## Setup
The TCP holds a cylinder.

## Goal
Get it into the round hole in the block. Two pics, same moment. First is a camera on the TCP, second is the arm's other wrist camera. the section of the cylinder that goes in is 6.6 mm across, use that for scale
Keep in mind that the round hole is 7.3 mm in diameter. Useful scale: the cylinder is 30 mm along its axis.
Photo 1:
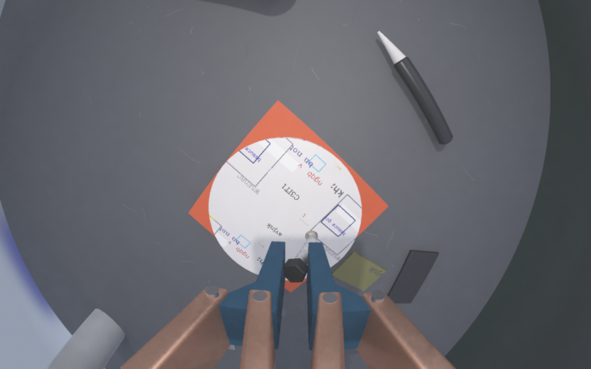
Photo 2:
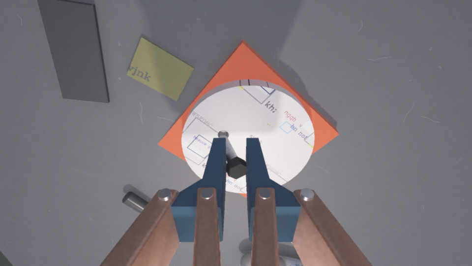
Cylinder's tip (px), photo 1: x=312, y=242
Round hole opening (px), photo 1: x=311, y=236
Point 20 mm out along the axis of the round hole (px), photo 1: x=313, y=255
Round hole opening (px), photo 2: x=223, y=135
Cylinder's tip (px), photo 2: x=222, y=139
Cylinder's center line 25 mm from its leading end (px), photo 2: x=235, y=165
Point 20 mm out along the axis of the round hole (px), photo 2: x=221, y=154
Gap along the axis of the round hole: 6 mm
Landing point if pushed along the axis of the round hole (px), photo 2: x=223, y=134
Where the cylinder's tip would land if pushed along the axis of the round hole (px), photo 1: x=311, y=237
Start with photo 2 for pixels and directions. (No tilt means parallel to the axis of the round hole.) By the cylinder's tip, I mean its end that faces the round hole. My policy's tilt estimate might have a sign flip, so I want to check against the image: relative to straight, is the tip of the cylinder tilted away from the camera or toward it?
The tip is tilted away from the camera.
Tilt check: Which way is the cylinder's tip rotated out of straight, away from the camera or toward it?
The tip is rotated 2° away from the camera.
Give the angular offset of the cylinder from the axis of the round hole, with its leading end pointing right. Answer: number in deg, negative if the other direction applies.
-18
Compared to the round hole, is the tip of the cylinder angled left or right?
Left.
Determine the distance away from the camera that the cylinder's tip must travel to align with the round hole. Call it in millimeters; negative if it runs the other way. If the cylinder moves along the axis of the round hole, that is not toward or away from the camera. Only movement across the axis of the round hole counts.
1
